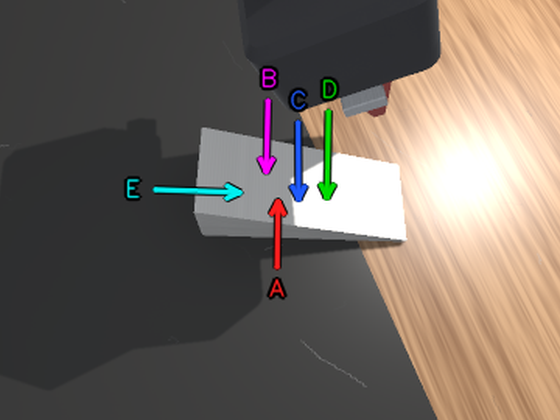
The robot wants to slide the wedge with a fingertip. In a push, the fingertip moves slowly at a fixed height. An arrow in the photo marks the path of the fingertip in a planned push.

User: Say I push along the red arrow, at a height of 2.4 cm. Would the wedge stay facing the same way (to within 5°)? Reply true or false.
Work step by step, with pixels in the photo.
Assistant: The push goes from (277, 267) to (278, 201).
In the photo, it goes mostly up.
The center of mass is at (276, 190). Projected to the push's height, it's at (277, 183).
The push's line passes through the center of mass.
Pushing up, through the center of mass, slides it with almost no turn.
Answer: true
